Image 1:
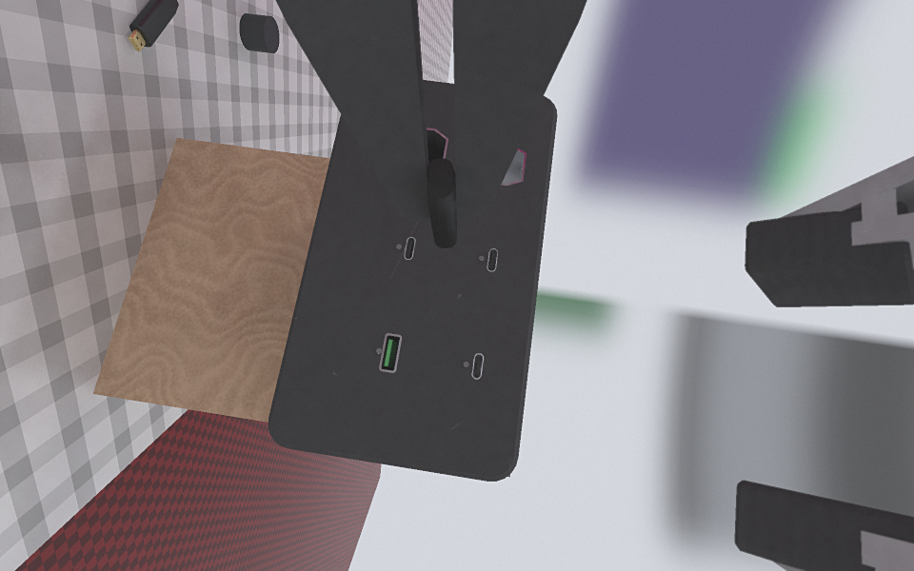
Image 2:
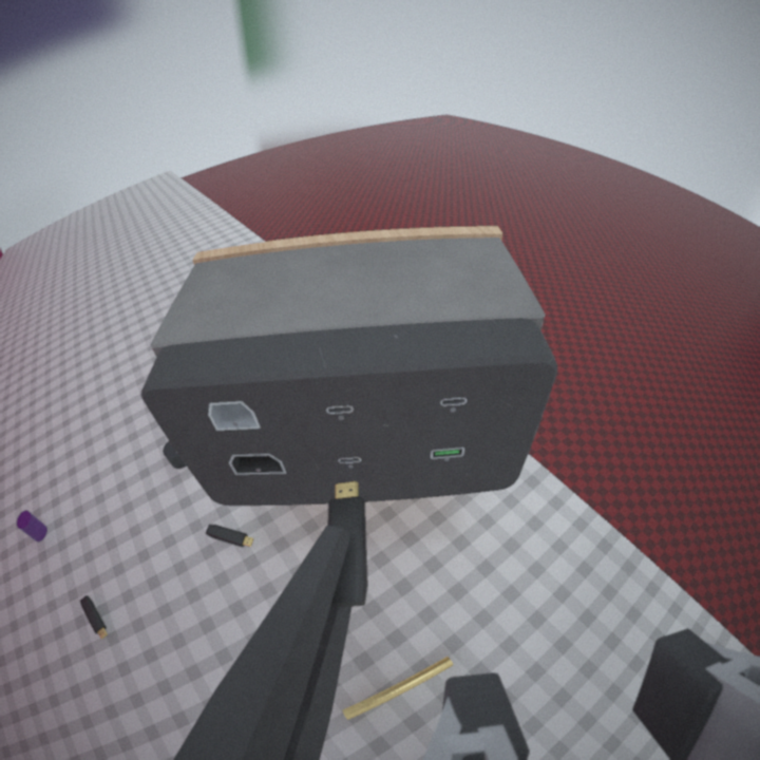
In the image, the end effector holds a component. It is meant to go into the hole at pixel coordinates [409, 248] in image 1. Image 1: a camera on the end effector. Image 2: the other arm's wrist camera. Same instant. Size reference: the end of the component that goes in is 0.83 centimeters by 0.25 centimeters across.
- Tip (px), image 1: x=446, y=237
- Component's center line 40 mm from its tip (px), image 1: x=441, y=183
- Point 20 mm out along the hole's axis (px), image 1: x=403, y=229
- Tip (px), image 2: x=346, y=484
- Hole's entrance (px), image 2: x=349, y=460
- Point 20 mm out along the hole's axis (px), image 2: x=349, y=503
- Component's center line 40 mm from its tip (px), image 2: x=347, y=594
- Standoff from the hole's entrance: 20.1 mm
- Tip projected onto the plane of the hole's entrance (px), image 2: x=346, y=438
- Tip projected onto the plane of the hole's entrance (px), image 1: x=448, y=255
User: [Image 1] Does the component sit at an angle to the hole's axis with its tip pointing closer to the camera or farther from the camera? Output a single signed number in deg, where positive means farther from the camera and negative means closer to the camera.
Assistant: 0.0
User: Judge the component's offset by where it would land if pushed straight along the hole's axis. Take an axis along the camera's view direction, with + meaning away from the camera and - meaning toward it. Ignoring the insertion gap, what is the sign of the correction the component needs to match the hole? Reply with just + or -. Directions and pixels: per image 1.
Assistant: +
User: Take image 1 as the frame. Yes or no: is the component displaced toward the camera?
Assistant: Yes
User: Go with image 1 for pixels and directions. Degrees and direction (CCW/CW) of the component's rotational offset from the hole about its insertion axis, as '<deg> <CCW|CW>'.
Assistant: 8.6 CCW
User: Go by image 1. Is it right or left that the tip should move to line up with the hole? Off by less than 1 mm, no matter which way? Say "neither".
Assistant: Left
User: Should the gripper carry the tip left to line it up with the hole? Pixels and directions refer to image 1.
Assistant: Yes
